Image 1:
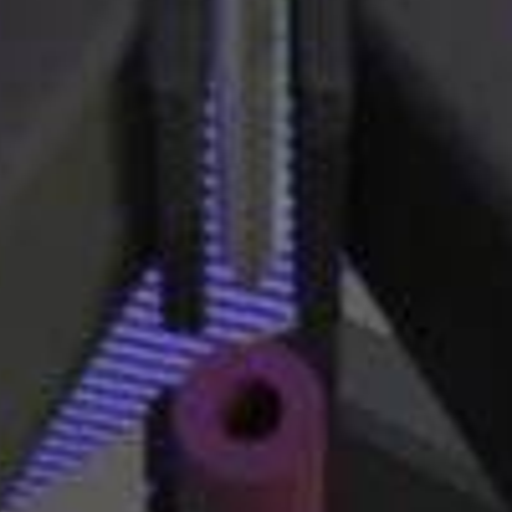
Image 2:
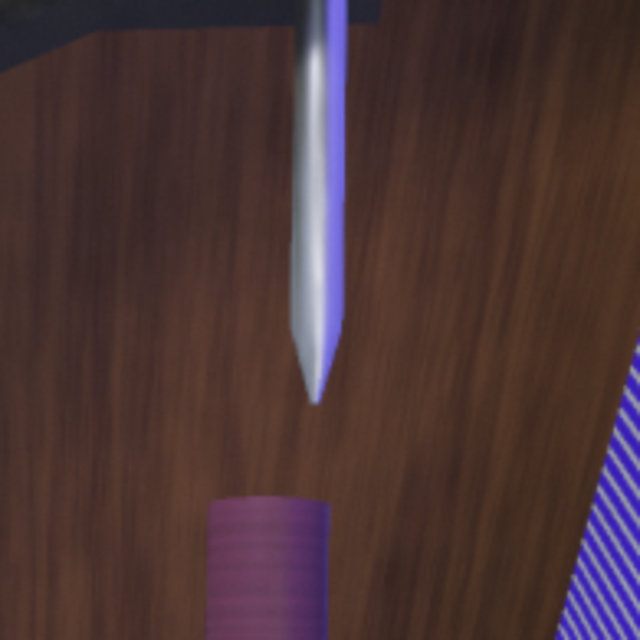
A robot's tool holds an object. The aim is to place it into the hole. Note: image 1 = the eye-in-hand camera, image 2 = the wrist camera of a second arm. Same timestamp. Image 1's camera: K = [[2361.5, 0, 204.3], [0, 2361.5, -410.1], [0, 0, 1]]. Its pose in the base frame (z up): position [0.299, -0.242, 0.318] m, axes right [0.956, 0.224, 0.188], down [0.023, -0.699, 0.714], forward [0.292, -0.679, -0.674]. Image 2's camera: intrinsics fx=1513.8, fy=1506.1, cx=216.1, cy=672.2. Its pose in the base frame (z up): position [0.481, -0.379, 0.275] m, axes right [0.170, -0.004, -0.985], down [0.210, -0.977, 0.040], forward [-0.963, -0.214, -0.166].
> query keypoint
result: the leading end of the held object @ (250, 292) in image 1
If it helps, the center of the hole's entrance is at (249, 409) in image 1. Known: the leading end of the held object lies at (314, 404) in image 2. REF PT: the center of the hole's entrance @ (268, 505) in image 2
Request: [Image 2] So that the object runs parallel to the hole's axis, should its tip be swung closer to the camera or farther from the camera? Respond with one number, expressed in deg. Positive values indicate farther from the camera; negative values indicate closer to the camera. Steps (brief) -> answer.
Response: Tip at (314, 404)
30 mm back along its center line: (319, 64)
If it were straight, that would be at (319, 64)
The difference has a component of 0.0 px farther from the camera
At about 4.93 px/mm, that's 0.0 / 4.93 = 0.0 mm
Its tail end leans asin(0.0 / 30) = 0° that way
=> 0
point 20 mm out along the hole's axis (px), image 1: (247, 256)
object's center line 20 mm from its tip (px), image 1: (248, 124)
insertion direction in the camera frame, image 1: [0.02, 0.73, 0.69]
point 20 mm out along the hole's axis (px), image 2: (271, 278)
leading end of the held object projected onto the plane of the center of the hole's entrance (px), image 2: (313, 505)
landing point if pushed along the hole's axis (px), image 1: (251, 357)
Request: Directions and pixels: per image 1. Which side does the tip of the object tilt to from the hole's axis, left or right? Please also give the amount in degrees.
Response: 0°
